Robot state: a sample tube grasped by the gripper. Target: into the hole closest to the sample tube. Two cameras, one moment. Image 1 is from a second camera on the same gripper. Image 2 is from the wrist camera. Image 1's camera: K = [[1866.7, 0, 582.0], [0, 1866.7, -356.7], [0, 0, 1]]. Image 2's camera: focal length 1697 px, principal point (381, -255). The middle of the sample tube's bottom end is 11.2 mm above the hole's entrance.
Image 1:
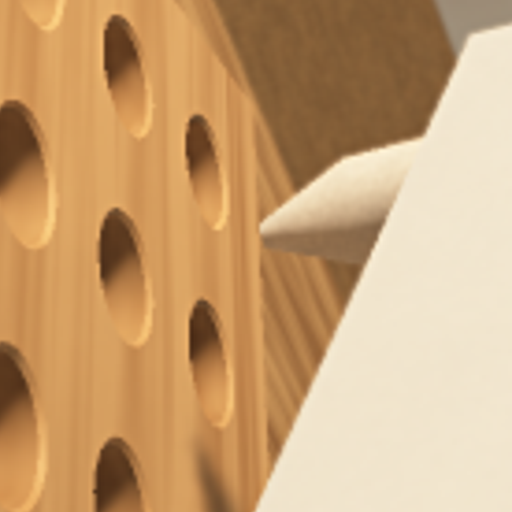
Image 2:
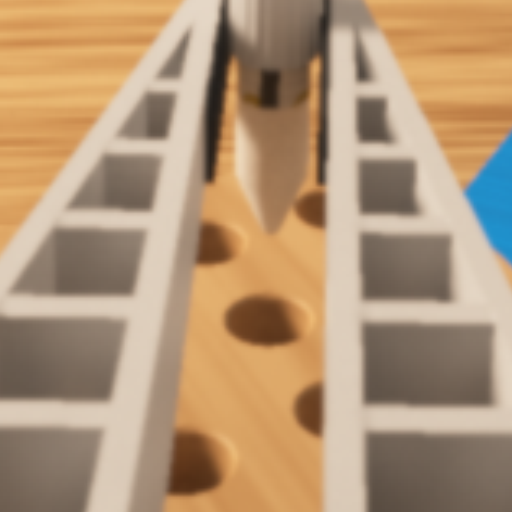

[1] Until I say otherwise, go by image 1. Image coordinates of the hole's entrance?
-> (126, 276)
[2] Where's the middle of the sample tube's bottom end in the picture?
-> (264, 235)
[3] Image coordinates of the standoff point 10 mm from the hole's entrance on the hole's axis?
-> (248, 244)
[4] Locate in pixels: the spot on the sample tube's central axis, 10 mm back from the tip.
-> (387, 203)
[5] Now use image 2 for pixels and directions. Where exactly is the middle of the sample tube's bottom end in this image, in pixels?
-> (271, 229)
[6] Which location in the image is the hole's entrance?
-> (268, 318)
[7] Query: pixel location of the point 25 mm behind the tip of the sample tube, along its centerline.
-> (275, 29)
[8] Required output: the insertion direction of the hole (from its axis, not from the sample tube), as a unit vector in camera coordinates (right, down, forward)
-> [-0.04, 0.96, 0.27]
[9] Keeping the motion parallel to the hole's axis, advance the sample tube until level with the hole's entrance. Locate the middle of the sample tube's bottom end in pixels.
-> (269, 314)
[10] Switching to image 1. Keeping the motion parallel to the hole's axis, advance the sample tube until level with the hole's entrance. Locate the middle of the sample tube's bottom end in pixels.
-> (129, 271)
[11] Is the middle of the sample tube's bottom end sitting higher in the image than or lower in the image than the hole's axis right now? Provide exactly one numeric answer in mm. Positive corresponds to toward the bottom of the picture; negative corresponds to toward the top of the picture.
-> -0.4
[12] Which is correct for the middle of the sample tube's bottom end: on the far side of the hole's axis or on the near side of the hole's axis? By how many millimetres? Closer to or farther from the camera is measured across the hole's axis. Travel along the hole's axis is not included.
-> Far side, 0.7 mm
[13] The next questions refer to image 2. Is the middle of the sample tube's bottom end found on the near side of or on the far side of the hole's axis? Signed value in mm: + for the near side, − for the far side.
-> -0.8
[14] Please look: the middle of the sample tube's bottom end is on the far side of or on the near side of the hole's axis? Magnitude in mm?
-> Far side, 0.8 mm
